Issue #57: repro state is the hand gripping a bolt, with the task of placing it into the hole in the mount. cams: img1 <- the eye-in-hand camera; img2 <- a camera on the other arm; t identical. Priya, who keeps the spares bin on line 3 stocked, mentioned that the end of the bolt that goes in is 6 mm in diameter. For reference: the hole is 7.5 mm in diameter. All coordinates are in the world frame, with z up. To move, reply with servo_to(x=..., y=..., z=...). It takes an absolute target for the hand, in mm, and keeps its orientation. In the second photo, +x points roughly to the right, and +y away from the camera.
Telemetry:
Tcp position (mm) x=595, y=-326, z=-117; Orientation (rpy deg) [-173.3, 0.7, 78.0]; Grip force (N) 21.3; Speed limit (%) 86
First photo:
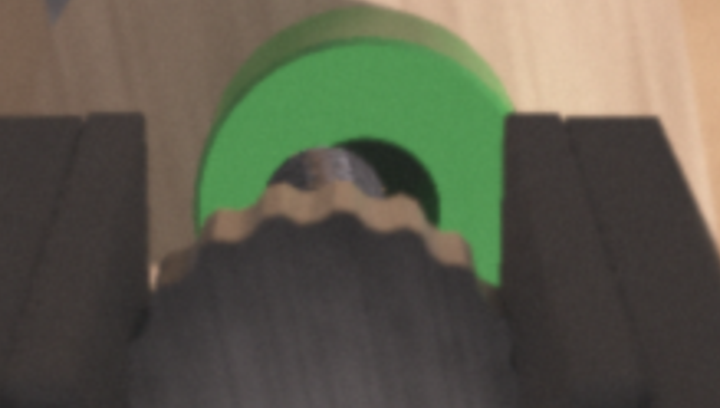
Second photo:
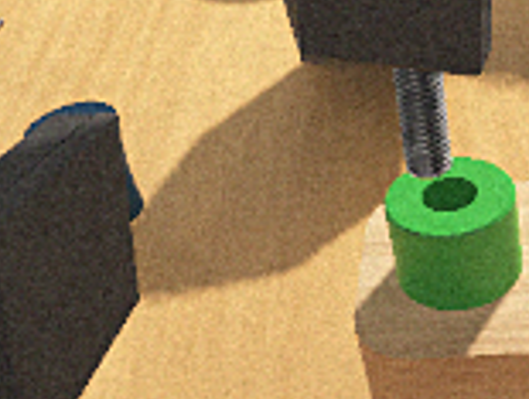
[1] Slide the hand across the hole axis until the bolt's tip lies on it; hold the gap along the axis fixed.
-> servo_to(x=597, y=-324, z=-117)

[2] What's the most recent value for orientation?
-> [-173.3, 0.7, 78.0]
